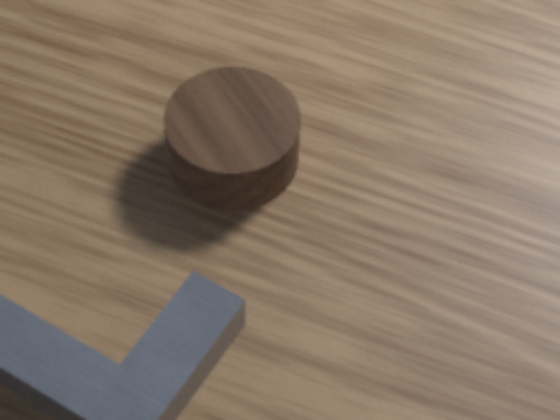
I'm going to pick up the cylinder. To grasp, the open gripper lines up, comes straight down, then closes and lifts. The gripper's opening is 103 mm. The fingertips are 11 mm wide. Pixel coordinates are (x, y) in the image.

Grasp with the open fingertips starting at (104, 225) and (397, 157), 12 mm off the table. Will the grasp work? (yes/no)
no
